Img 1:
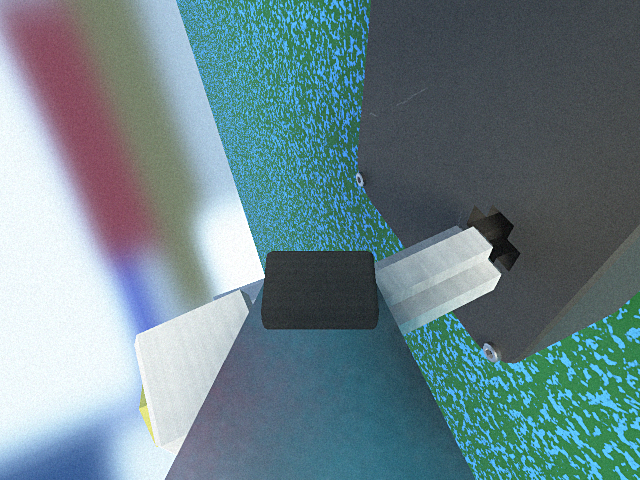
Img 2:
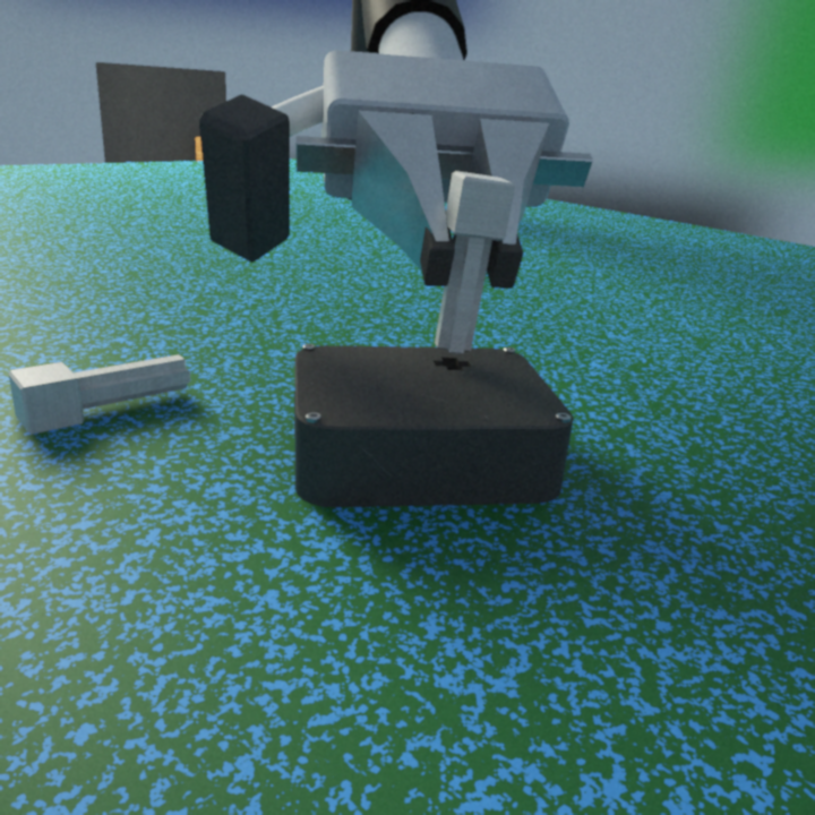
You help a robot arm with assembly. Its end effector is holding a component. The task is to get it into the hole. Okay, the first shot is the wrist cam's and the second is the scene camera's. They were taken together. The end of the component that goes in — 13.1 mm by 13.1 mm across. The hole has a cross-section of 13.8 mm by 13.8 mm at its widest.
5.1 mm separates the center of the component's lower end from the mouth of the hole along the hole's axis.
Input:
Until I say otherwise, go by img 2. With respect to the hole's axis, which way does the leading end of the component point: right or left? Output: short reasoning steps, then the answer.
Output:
Leading end at [452, 348]
50 mm back along its center line: [476, 215]
If it were straight, that would be at [465, 215]
The difference has a component of 11.3 px right
At about 2.83 px/mm, that's 11.3 / 2.83 = 4.0 mm
Its back end leans asin(4.0 / 50) = 5° that way, so its leading end points left
Answer: Left

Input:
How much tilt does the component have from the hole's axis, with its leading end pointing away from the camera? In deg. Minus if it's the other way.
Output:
-2

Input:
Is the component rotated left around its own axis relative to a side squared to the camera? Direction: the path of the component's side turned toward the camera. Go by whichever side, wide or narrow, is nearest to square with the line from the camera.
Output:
No

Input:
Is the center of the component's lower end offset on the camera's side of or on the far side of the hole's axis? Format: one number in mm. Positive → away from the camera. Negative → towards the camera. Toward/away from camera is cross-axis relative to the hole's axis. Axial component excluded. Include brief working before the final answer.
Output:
Img 2: leading end at [452, 348], hole at [452, 363]
Img 1: leading end at [478, 255], hole at [491, 237]
Let g be the gap along the axis, d the offset away from img 2's camera, and s the offset to the right in img 2
s ≈ -0.5 mm
In img 2 it looks 5.6 mm out along the axis: 0.94 g + 0.34 d = 5.6
In img 1 it looks 2.2 mm across the axis (down is positive): 0.97 d + 0.24 s = 2.2
Solving: g = 5.1 mm, d = 2.4 mm
Answer: 2.4
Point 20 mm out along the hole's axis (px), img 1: [407, 271]
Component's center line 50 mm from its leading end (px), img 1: [240, 369]
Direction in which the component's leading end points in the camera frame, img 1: [0.90, -0.39, 0.20]
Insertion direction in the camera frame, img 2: [-0.07, 0.91, 0.40]
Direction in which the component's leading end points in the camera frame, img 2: [-0.15, 0.92, 0.37]
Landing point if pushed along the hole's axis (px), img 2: [451, 361]
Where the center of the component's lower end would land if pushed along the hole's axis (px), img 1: [499, 246]

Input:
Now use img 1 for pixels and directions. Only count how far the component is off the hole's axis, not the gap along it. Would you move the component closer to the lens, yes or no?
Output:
No

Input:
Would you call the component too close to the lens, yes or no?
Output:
Yes

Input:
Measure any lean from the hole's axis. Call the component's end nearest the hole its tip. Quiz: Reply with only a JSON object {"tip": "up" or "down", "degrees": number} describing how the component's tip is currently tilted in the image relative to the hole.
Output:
{"tip": "up", "degrees": 3}

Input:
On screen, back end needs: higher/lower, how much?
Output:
Higher, 3°
